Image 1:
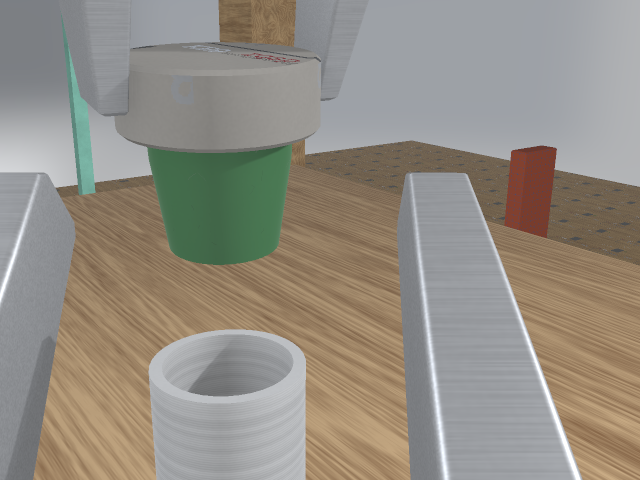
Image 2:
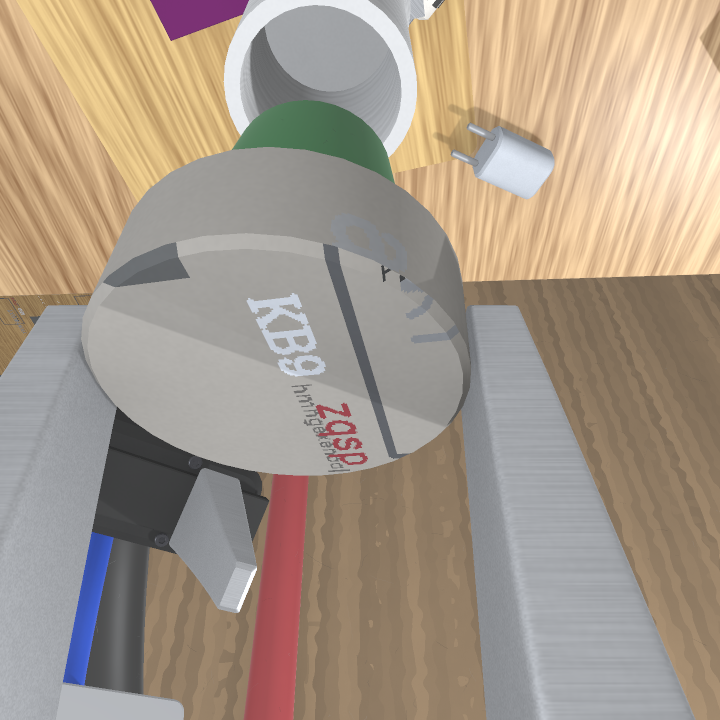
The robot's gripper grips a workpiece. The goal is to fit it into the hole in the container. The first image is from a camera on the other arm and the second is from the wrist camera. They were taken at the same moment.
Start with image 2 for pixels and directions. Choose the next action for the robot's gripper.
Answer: Swing the workpiece's rear end 4 degrees closer to the camera, pivoting on its leading end. Then push it straight in.

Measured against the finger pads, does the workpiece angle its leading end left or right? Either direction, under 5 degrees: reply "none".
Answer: none
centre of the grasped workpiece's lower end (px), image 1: (224, 242)
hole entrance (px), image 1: (228, 362)
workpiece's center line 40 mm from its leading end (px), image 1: (218, 79)
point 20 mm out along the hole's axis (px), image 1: (225, 291)
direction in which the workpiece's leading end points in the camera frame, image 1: [-0.01, 0.92, 0.38]
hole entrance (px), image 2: (321, 96)
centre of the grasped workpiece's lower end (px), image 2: (313, 176)
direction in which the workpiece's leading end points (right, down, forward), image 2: [0.04, -0.78, 0.63]
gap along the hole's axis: 33 mm
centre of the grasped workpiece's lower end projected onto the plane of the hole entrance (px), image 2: (321, 95)
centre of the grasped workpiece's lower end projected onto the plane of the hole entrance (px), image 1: (228, 362)

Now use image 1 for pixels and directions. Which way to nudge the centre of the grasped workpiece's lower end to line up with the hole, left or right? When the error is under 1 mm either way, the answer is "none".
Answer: none

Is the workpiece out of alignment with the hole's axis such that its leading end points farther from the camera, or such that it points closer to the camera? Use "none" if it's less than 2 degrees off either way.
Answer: farther

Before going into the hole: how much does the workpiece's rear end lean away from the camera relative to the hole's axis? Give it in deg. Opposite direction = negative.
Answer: -5
